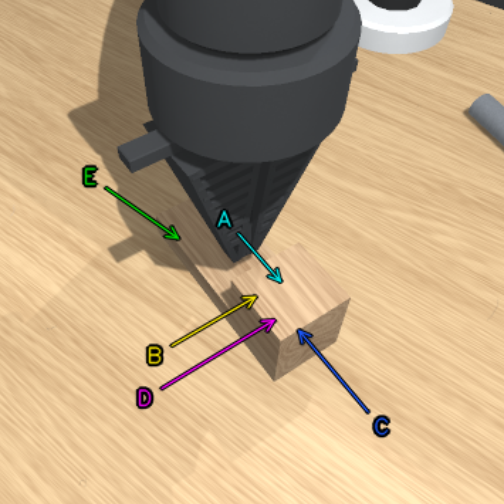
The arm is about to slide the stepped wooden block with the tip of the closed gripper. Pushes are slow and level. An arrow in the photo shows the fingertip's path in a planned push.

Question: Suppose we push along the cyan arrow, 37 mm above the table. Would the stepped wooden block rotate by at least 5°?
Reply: No
